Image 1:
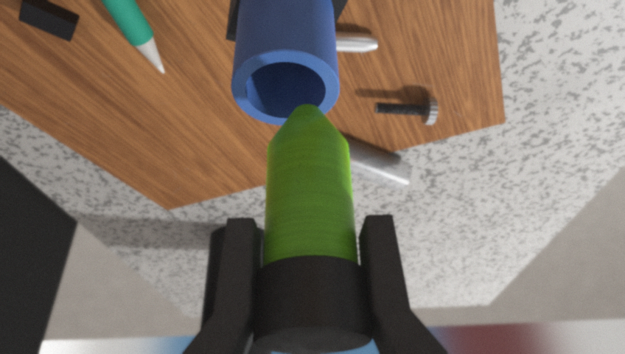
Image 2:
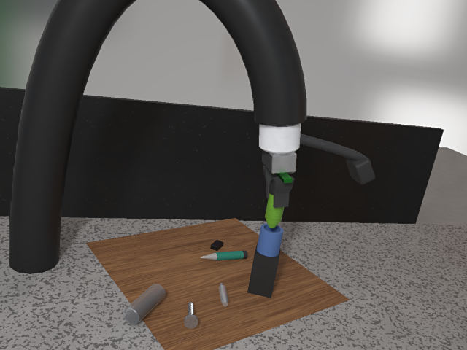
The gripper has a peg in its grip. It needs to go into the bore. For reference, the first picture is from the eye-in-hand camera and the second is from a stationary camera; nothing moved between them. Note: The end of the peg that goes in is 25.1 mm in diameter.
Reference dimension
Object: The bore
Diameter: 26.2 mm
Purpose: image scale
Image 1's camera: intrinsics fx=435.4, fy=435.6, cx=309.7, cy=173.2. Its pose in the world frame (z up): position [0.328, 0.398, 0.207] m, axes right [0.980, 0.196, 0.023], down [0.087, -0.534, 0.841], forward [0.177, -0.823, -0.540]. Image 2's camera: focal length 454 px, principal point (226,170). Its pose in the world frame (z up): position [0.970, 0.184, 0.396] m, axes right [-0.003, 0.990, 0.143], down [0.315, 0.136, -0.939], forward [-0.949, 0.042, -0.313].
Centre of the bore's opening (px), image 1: (285,92)
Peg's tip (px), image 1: (307,113)
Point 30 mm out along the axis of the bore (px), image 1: (284,169)
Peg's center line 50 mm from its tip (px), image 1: (310,258)
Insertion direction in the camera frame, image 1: [-0.02, -0.84, 0.54]
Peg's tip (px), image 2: (271,226)
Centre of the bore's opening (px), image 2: (272,228)
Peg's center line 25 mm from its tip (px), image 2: (274,211)
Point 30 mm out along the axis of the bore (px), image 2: (275,210)
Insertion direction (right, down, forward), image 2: [-0.14, 0.94, 0.31]
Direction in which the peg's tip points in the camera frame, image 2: [-0.14, 0.94, 0.31]
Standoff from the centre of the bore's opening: 6 mm
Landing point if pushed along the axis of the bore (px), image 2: (270,230)
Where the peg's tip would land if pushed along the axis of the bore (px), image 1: (306,100)
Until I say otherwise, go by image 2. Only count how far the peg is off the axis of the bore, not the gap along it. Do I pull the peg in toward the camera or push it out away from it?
Push it out away from the camera, 8 mm.
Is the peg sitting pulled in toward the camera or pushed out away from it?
Pulled in toward the camera, 8 mm.
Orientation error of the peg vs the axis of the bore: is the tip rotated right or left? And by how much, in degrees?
0°
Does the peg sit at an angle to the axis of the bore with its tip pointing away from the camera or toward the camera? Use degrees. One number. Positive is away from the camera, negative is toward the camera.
0
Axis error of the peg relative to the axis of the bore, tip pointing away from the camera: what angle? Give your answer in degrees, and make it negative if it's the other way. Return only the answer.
0
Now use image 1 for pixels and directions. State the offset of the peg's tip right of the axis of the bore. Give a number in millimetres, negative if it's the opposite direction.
7
